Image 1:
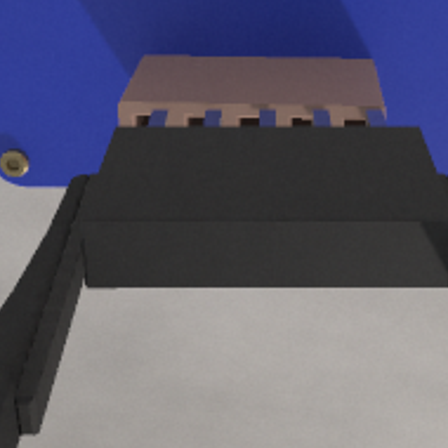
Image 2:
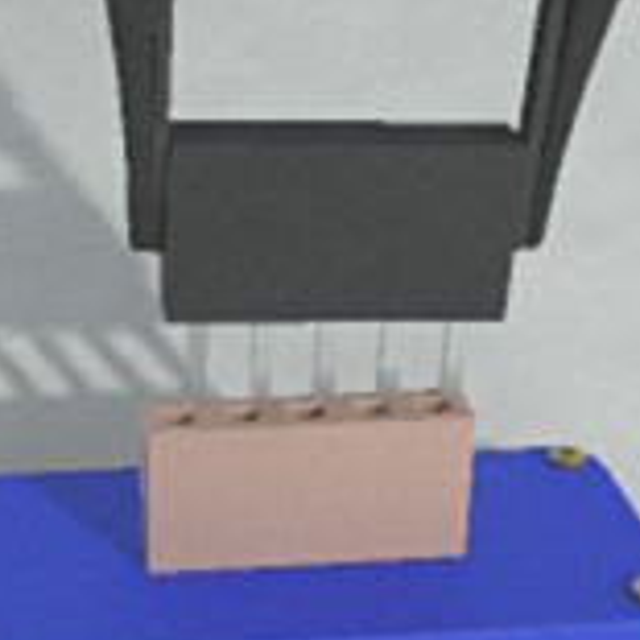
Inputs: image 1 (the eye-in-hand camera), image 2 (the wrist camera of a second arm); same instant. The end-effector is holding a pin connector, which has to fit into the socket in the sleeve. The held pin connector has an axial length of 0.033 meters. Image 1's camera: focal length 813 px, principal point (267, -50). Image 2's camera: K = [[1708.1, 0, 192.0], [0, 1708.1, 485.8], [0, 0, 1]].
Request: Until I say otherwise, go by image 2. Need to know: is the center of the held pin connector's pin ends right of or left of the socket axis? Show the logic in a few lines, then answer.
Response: Leading end at (322, 393), socket at (306, 410)
Gap along the axis ≈ 0.9 mm
Pushed straight in, it lands at (322, 399)
Its miss has a component of 16.2 px right
Scale that way ≈ 8.1 px/mm
Offset = 16.2 / 8.1 = 2.0 mm
So: Right

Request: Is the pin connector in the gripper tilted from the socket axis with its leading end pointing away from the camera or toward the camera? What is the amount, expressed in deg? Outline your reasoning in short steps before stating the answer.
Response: If it were straight, the pin connector would be seen about 65° from end-on
It's seen about 64° from end-on
Its tail end leans 65 - 64 = 1° toward the camera, so its leading end points away from the camera
So: Away, 1°

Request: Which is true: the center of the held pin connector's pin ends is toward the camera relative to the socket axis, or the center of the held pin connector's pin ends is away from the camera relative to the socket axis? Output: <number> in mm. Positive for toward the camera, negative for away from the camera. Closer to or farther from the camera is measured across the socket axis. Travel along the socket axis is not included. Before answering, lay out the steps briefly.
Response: Image 2: leading end at (322, 393), socket at (306, 410)
Image 1: leading end at (267, 116), socket at (251, 129)
Let g be the gap along the axis, d the offset away from image 2's camera, and s the offset to the right in image 2
s ≈ 2.0 mm
In image 2 it looks 2.1 mm out along the axis: 0.9 g + 0.44 d = 2.1
In image 1 it looks -2.3 mm out along the axis: 0.44 g - 0.89 d + 0.05 s = -2.3
Solving: g = 0.8 mm, d = 3.1 mm
So: -3.1

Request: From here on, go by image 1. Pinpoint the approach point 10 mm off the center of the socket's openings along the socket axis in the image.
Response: (246, 162)

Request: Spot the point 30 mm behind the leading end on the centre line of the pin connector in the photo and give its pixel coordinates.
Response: (267, 236)

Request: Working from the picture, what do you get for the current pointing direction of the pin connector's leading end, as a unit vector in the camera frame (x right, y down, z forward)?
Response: [0.00, -0.26, 0.97]

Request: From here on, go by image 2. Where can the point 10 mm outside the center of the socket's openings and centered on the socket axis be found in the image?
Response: (308, 335)

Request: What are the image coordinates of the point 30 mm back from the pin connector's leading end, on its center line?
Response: (342, 161)

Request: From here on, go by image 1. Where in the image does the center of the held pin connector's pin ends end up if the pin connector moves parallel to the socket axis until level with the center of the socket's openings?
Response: (267, 113)

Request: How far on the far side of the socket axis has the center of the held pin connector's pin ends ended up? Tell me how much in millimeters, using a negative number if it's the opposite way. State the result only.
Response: -2.9

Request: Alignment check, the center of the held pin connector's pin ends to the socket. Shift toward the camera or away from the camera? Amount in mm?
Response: Away, 2.9 mm
